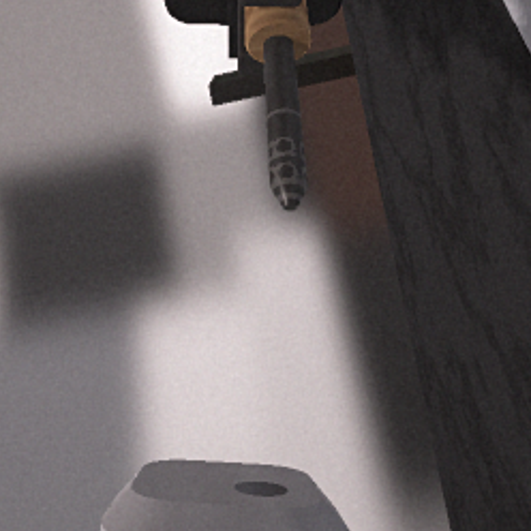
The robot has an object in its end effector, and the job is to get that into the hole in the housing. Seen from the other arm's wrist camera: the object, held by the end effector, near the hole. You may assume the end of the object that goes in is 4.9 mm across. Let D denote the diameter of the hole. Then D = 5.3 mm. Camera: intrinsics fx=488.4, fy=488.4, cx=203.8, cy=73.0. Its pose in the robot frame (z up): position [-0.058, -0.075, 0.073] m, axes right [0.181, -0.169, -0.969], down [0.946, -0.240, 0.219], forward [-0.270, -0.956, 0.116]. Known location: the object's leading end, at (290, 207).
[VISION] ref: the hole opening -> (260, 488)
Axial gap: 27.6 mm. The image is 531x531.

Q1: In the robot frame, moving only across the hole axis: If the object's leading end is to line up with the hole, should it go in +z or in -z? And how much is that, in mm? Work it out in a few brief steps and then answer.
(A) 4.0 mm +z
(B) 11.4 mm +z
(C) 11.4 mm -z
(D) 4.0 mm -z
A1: Move right ≈ -4.1 mm, along [0.19, -0.03, -0.98]
Move away from the camera ≈ -0.3 mm, along [0.24, -0.97, 0.08]
z: -4.1 × -0.98 + -0.3 × 0.08 = 4.0 mm
Answer: A

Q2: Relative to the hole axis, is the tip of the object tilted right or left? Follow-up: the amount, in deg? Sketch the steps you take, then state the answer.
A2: Tip at (290, 207)
30 mm back along its center line: (277, 37)
If it were straight, that would be at (281, 11)
The difference has a component of 4.1 px left
At about 6.34 px/mm, that's 4.1 / 6.34 = 0.6 mm
Its tail end leans asin(0.6 / 30) = 1° that way, so its tip points right
Answer: Right, 1 degree

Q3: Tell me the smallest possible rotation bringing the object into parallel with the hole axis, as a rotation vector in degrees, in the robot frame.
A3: [3, -2, -12]

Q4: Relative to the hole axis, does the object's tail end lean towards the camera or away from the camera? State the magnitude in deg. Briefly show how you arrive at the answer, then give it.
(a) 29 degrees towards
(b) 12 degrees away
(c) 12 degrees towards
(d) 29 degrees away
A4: If it were straight, the object would be seen about 103° from end-on
It's seen about 115° from end-on
Its tail end leans 115 - 103 = 12° away from the camera, so its tip points towards the camera
Answer: b

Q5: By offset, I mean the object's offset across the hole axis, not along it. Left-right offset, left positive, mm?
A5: -4.1 mm

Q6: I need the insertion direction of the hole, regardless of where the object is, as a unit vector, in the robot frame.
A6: [0.95, 0.25, 0.18]
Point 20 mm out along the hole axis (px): (258, 271)
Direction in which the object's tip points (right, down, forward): [-0.04, 0.76, -0.65]
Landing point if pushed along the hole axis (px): (302, 491)
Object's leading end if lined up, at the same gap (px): (257, 207)
